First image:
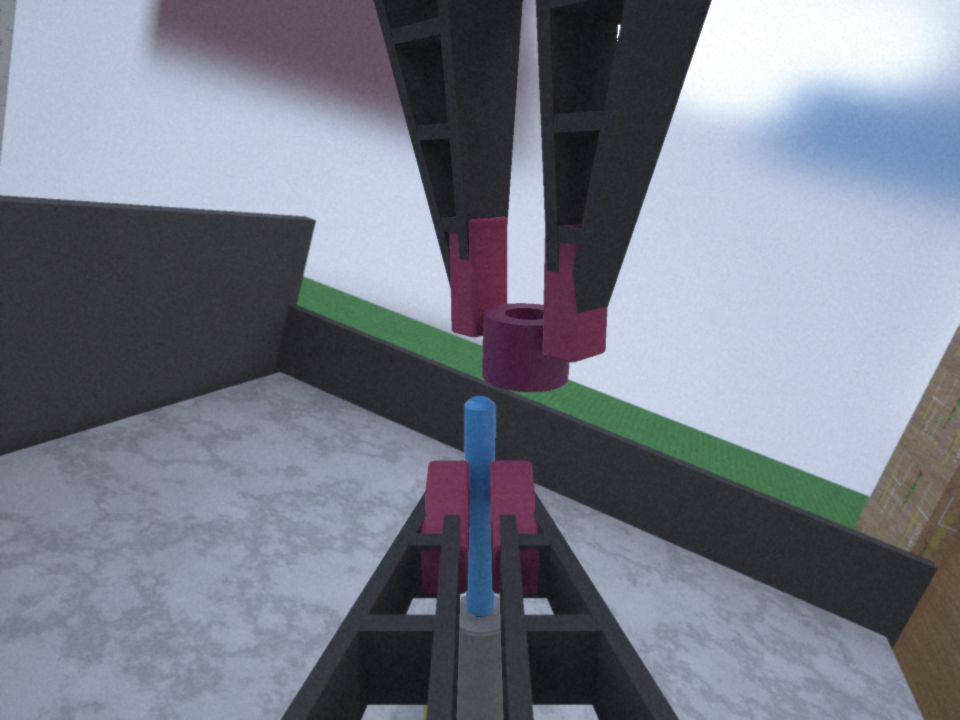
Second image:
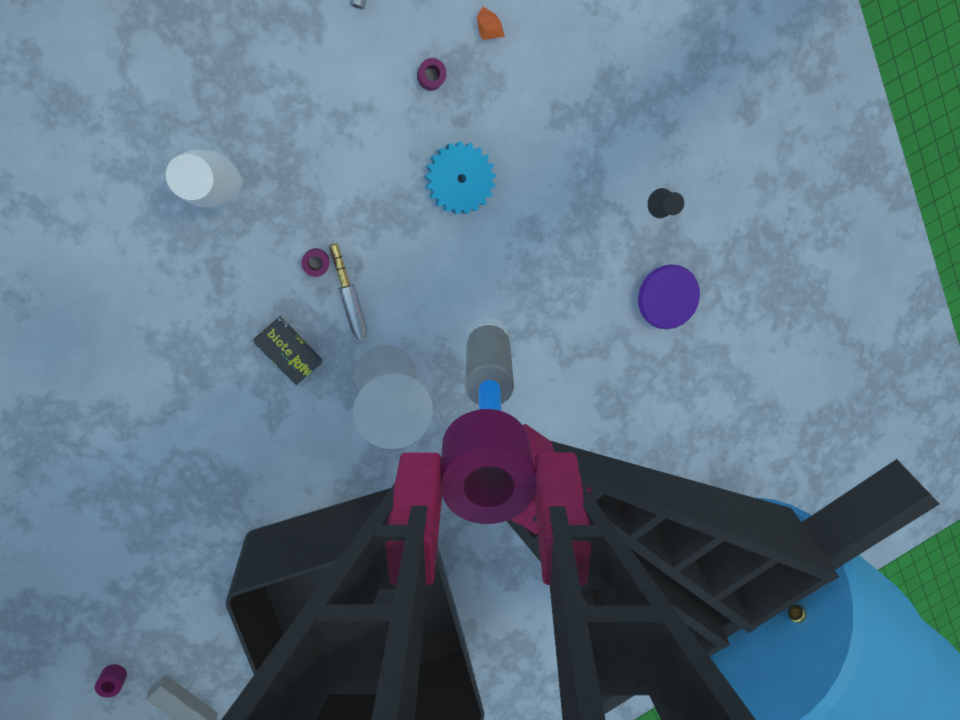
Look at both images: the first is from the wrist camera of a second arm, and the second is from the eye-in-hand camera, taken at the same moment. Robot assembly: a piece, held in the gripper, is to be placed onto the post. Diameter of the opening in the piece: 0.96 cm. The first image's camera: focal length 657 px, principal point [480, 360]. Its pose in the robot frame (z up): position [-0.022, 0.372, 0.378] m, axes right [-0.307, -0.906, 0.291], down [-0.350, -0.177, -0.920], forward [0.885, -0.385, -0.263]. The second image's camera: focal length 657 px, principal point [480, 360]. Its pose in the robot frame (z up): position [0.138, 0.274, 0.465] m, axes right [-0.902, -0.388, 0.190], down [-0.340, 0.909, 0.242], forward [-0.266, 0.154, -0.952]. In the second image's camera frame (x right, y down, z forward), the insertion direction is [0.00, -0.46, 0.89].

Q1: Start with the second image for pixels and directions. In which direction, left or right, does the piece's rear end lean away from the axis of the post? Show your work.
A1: Leading end at [485, 445]
10 mm back along its center line: [488, 475]
If it were straight, that would be at [485, 475]
The difference has a component of 2.1 px right
At about 5.2 px/mm, that's 2.1 / 5.2 = 0.4 mm
Its rear end leans asin(0.4 / 10) = 2° that way, so its leading end points left
So: right
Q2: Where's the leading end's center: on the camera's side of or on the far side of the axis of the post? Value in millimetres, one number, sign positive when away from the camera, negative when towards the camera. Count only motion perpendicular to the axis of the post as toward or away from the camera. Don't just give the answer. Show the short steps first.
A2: The second image: leading end at [485, 445], post at [492, 497]
The first image: leading end at [524, 377], post at [479, 399]
Let g be the gap along the axis, d the offset away from the second image's camera, and s the offset to the right in the second image
s ≈ -1.2 mm
In the second image it looks -10.6 mm out along the axis: 0.63 g + 0.78 d + 0.01 s = -10.6
In the first image it looks 4.5 mm out along the axis: 0.94 g - 0.24 d - 0.25 s = 4.5
Solving: g = 0.8 mm, d = -14.2 mm
So: -14.2
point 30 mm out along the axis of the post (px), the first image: [479, 241]
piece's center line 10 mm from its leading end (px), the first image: [527, 331]
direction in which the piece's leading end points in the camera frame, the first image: [-0.03, 0.95, 0.32]
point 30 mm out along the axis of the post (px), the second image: [495, 607]
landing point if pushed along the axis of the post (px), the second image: [485, 443]
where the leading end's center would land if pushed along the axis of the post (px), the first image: [524, 381]
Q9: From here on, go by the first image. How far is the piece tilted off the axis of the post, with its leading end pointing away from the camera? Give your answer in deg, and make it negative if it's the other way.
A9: 2
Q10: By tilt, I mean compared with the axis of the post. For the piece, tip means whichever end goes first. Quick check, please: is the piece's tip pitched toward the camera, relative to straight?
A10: No
